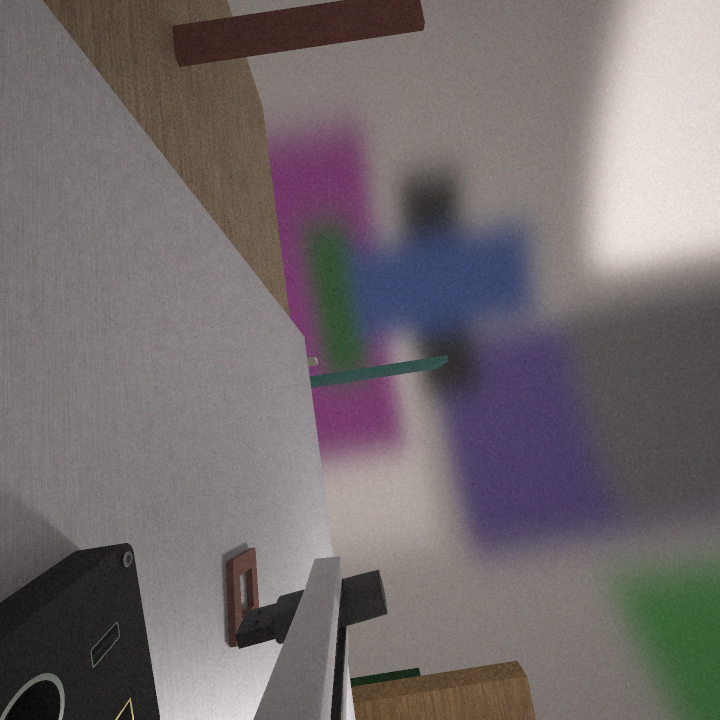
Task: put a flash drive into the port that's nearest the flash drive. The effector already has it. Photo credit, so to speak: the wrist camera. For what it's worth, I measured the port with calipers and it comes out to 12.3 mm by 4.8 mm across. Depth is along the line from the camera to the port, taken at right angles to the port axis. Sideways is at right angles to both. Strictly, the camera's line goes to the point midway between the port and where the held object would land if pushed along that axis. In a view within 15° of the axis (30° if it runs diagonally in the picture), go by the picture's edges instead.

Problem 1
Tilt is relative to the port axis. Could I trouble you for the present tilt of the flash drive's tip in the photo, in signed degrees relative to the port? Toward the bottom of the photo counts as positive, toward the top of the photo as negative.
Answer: +5°

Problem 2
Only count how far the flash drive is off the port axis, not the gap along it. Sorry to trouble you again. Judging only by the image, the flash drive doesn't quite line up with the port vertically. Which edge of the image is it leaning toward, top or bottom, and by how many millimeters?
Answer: Bottom, 2 mm

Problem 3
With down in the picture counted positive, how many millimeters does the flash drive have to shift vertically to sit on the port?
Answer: -2 mm

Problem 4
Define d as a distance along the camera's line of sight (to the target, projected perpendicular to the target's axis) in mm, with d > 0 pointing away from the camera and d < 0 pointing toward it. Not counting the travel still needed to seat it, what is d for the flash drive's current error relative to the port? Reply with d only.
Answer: 3

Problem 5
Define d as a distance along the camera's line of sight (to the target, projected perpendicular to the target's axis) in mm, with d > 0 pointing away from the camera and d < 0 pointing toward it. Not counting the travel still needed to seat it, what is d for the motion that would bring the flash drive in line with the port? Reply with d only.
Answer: -3

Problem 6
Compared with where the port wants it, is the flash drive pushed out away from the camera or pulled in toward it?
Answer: Pushed out
